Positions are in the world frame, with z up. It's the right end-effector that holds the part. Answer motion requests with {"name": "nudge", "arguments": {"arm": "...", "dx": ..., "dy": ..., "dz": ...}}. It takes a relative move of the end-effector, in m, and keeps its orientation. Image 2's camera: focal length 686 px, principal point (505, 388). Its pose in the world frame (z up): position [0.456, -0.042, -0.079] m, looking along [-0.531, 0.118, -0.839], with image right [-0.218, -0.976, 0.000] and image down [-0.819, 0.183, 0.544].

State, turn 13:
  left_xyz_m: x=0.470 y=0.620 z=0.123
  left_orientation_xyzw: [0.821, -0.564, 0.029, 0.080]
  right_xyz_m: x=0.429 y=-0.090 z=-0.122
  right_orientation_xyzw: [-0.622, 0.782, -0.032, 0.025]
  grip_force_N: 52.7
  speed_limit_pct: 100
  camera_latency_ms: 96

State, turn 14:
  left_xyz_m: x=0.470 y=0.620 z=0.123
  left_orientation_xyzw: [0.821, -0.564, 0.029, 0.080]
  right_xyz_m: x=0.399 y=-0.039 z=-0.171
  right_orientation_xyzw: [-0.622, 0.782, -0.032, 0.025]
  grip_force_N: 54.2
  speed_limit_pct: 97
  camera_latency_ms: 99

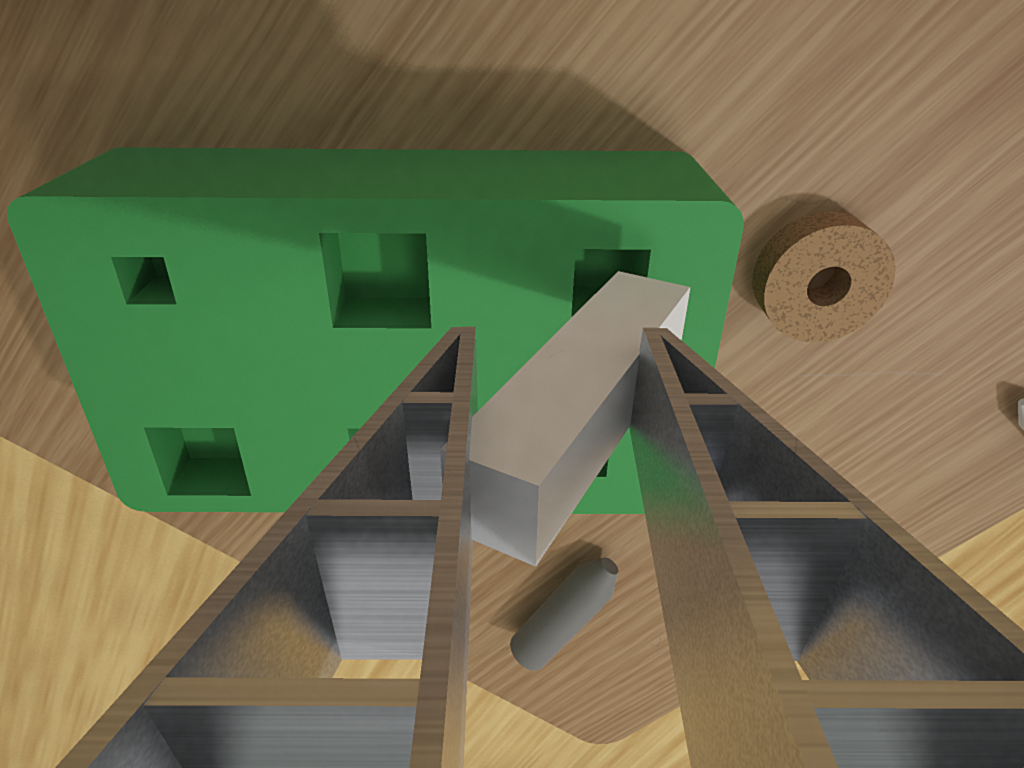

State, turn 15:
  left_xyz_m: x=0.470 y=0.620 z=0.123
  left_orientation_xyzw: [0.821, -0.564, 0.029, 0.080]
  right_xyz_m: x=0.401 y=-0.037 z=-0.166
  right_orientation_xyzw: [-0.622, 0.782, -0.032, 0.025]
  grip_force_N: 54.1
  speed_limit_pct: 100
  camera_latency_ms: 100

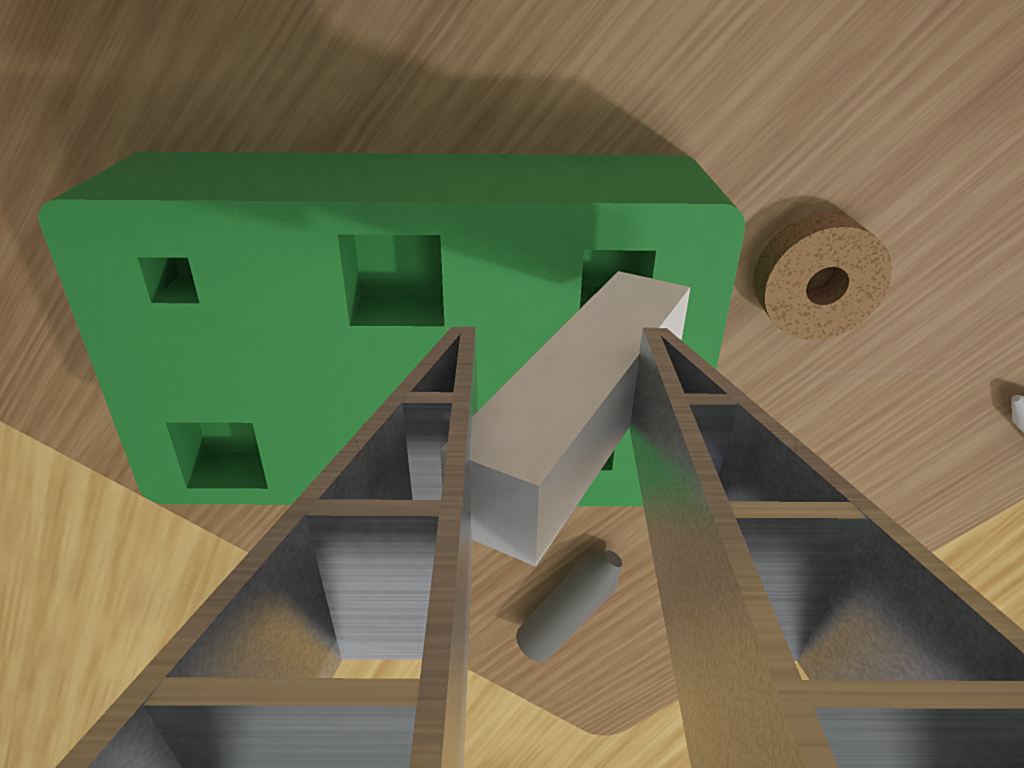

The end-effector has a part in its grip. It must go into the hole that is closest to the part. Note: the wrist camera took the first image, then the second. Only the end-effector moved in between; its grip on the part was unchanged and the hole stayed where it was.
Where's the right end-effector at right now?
x=0.401 y=-0.037 z=-0.166

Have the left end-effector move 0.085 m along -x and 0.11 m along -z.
{"name": "nudge", "arguments": {"arm": "left", "dx": -0.085, "dy": 0.000, "dz": -0.110}}
